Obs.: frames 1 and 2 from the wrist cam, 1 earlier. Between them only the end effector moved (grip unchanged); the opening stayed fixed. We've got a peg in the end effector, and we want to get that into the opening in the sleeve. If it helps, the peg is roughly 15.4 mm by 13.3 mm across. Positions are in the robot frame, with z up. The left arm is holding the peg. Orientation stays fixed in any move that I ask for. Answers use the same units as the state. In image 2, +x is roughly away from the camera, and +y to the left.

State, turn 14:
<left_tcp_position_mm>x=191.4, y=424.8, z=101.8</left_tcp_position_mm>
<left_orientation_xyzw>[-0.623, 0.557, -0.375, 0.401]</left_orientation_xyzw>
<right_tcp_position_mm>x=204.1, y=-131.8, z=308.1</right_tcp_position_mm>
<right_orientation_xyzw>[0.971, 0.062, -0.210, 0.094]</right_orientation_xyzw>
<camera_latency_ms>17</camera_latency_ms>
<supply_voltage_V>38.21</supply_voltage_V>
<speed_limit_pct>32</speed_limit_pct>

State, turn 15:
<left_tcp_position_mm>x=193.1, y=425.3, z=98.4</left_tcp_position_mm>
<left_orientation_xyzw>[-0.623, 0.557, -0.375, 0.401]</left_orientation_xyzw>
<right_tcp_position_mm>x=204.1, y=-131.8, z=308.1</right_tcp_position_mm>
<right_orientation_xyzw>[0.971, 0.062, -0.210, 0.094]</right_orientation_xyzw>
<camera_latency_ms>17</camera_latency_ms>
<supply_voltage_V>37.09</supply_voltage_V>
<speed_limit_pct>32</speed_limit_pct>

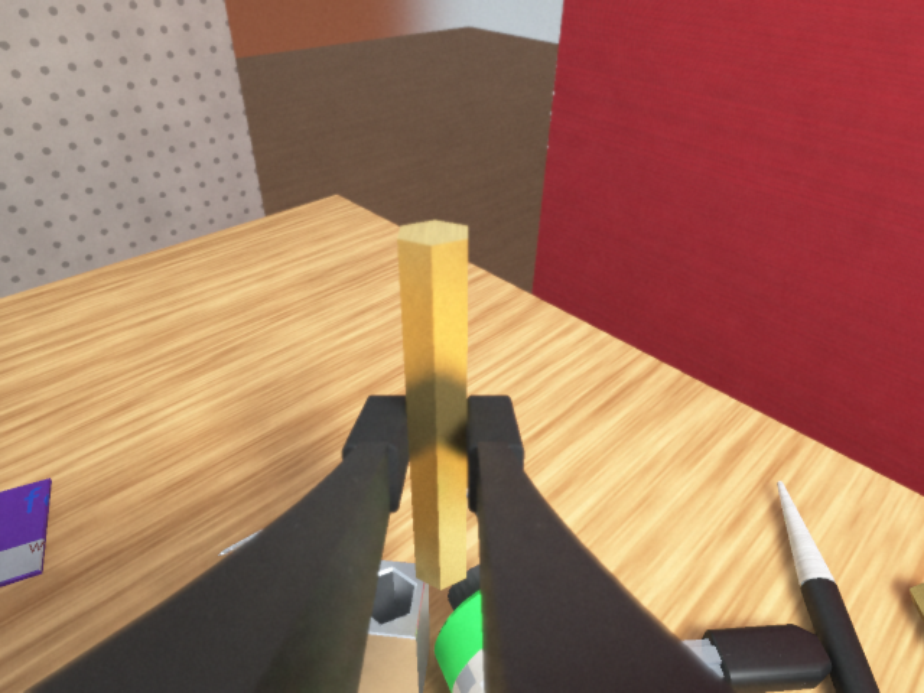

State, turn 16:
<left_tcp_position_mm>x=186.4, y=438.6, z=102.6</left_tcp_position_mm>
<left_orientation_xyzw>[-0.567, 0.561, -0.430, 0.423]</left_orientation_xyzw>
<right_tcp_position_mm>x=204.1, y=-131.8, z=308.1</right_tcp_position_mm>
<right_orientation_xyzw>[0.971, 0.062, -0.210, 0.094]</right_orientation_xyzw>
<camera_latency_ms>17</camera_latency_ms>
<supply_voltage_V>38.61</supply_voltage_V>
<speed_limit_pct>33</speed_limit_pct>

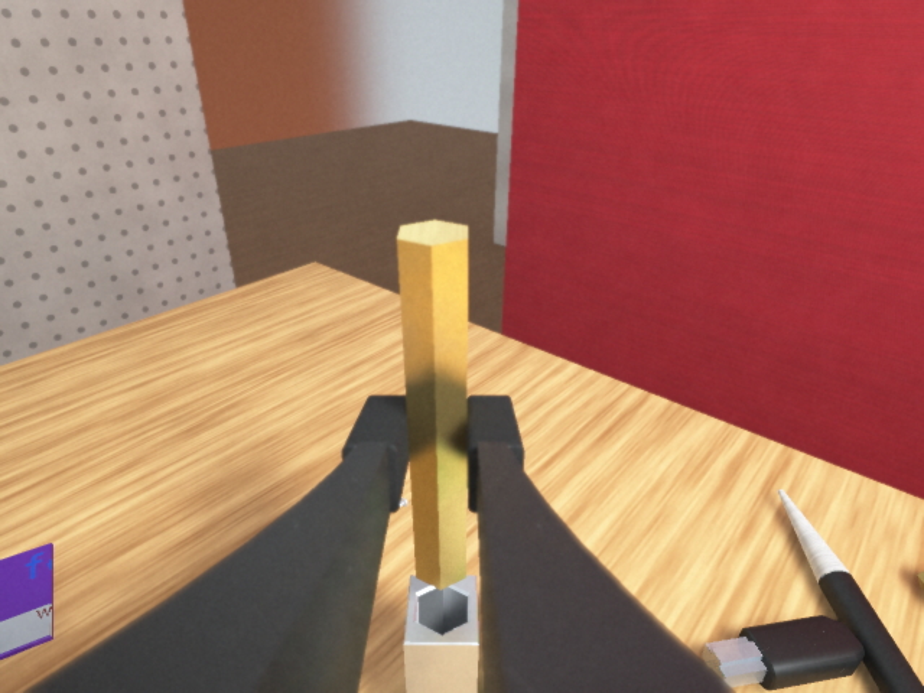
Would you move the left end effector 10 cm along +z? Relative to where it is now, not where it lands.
x=0.0, y=0.0, z=100.0
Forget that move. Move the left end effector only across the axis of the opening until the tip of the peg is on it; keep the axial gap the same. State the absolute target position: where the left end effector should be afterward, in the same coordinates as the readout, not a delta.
x=183.2, y=438.3, z=102.6
